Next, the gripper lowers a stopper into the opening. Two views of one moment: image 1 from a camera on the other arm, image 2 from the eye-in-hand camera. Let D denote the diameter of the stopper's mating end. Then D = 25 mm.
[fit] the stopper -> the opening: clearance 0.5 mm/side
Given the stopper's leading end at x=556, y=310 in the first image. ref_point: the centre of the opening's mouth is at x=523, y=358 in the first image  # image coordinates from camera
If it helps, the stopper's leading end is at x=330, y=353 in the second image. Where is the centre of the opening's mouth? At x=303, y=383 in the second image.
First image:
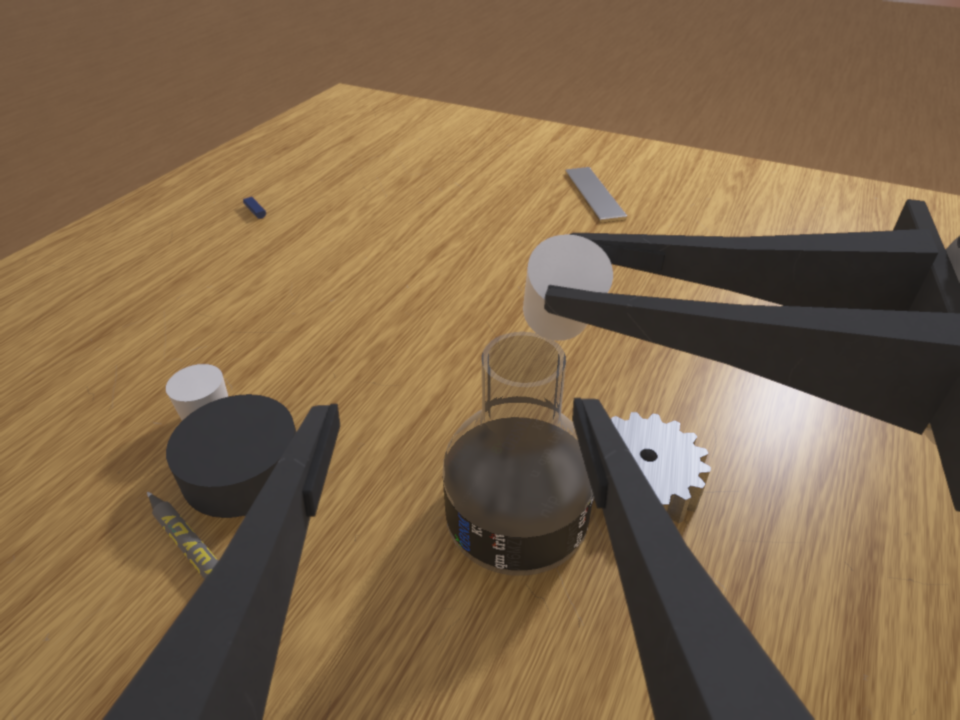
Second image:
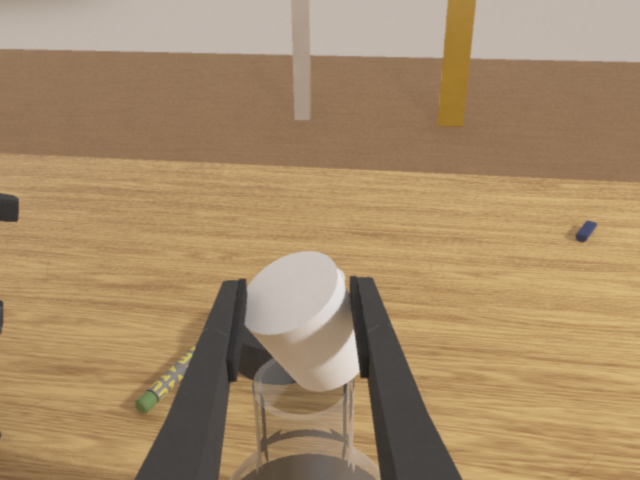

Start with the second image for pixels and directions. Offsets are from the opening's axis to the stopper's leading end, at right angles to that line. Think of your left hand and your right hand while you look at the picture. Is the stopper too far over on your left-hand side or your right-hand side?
It's too far over on the right-hand side.
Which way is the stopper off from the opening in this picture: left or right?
right
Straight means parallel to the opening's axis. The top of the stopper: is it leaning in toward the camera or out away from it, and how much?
In toward the camera, 12 degrees
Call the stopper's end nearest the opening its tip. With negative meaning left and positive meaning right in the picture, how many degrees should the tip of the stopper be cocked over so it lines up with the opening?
-23°
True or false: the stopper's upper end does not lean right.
true
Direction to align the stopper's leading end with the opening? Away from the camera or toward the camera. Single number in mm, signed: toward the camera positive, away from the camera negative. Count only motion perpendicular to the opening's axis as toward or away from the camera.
-9.1
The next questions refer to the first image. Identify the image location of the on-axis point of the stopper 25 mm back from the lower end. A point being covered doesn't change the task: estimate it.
x=569, y=273
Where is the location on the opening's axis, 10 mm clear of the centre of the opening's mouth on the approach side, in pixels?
x=524, y=336
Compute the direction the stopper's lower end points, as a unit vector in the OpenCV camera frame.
[-0.06, 0.39, 0.92]
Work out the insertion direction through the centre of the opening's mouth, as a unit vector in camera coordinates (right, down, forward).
[0.01, 0.75, 0.66]
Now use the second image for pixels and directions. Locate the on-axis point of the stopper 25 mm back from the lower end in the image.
x=290, y=294
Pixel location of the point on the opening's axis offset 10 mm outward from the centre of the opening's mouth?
x=302, y=356
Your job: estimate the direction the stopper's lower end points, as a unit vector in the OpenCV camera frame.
[0.40, 0.70, 0.60]
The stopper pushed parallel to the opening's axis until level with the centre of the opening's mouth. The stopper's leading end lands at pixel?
x=330, y=404
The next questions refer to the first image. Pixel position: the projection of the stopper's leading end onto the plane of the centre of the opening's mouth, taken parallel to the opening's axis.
x=553, y=349
